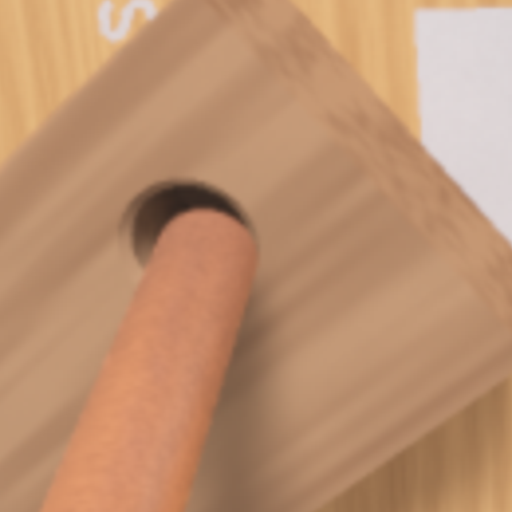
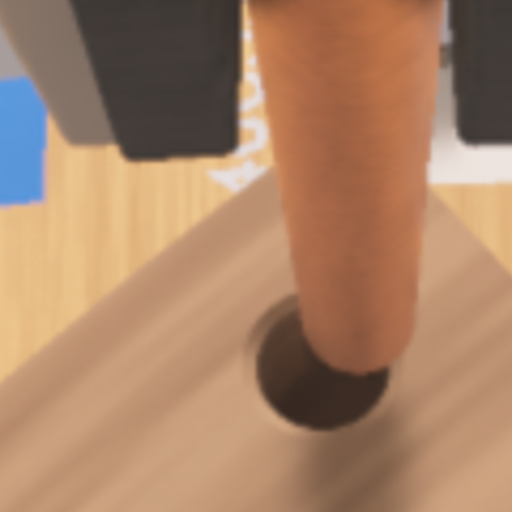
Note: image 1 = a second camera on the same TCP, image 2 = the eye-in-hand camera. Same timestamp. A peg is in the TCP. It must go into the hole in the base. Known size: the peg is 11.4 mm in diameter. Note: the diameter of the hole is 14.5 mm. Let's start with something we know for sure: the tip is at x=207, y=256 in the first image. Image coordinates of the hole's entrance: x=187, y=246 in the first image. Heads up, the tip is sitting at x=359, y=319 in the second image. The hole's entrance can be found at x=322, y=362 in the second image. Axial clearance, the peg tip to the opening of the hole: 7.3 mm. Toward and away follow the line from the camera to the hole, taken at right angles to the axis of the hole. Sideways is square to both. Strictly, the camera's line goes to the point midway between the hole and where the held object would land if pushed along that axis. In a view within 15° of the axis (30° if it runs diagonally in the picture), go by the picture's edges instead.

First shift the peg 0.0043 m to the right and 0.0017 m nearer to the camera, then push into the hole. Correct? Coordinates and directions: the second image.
No. That move goes the wrong way. Swing the peg's back end 3.2 degrees further from the camera, pivoting on its tip. Move the peg 0.0043 m to the left and 0.0017 m nearer to the camera. Then push it straight in.

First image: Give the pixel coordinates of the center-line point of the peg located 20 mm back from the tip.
x=171, y=353

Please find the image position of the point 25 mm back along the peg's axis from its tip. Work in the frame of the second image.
x=355, y=234

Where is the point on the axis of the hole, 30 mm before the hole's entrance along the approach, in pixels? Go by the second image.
x=304, y=254

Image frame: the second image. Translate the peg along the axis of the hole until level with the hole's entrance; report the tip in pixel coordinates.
x=361, y=342

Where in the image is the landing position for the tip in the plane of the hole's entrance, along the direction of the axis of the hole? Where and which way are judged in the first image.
x=220, y=229

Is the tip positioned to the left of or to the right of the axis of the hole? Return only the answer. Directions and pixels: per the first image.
right

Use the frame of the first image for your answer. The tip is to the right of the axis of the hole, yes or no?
yes

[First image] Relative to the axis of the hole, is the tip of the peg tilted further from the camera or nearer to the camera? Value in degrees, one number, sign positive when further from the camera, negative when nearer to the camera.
-2.3

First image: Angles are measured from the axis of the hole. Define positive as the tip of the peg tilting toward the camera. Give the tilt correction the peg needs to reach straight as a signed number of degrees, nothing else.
-2.3
